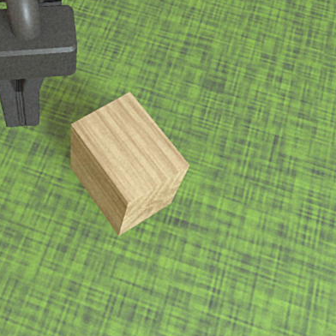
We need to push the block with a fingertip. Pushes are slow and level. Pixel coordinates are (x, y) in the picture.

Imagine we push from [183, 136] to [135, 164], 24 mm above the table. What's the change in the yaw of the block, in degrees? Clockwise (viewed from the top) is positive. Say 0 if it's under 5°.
0
